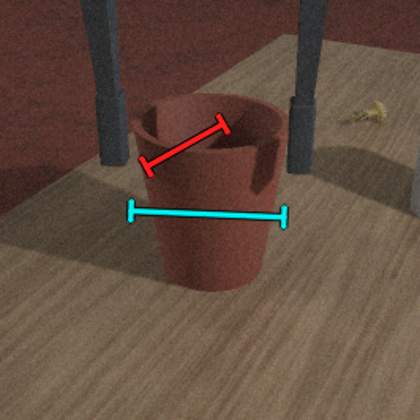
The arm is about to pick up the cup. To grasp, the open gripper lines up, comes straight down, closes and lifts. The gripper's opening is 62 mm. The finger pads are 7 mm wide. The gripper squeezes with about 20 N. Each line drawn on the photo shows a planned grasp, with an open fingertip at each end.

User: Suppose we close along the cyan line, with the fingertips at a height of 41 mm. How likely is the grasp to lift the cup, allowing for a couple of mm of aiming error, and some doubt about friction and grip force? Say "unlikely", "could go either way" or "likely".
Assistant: unlikely
